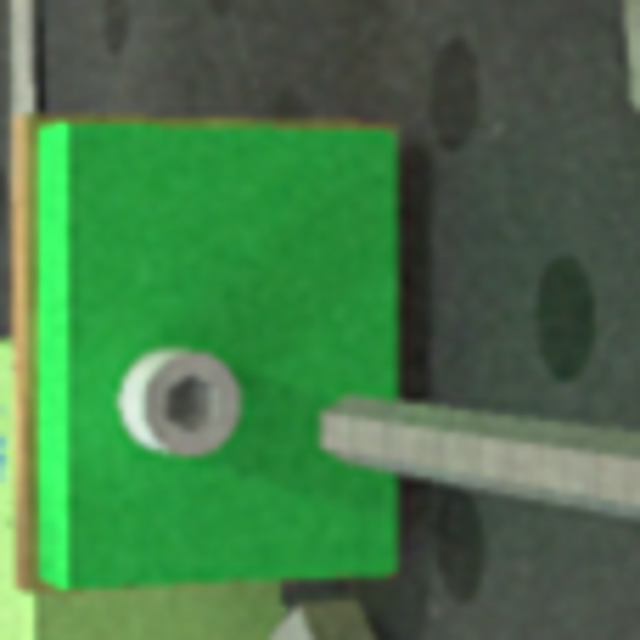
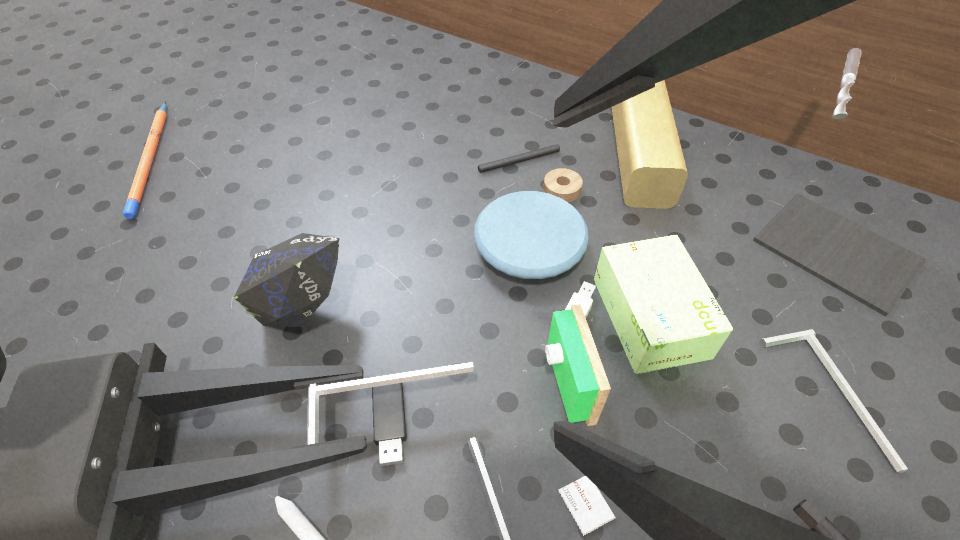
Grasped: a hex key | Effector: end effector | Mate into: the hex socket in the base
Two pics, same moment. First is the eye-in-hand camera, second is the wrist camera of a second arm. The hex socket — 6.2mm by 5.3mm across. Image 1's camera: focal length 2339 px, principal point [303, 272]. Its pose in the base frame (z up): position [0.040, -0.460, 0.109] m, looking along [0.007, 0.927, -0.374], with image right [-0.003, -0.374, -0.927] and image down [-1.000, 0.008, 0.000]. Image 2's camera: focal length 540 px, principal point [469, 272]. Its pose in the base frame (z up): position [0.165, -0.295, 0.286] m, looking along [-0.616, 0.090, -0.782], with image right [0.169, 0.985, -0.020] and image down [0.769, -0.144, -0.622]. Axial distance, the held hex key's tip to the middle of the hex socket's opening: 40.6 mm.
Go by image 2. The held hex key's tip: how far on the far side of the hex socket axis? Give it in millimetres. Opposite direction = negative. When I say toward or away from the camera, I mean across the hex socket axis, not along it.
0
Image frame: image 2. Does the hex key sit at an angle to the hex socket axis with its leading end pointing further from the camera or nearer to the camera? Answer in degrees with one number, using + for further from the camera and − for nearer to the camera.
0
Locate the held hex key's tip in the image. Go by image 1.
[346, 428]
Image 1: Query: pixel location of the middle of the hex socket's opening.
[191, 403]
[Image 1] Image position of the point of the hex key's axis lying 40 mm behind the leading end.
[569, 464]
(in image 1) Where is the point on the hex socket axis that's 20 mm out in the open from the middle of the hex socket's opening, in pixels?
[261, 415]
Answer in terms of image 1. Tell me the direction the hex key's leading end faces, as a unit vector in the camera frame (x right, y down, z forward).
[-0.37, 0.00, 0.93]
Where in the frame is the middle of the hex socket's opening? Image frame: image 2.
[548, 355]
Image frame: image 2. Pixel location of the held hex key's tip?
[473, 366]
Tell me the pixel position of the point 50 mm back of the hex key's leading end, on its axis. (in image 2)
[379, 381]
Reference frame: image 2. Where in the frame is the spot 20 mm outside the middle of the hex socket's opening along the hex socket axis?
[511, 360]
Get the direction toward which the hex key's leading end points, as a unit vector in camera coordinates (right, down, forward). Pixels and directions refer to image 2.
[0.99, -0.14, 0.08]
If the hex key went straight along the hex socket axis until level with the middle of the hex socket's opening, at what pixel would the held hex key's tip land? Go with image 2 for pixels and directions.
[548, 355]
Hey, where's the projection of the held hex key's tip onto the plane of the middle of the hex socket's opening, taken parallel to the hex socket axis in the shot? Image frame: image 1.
[191, 404]
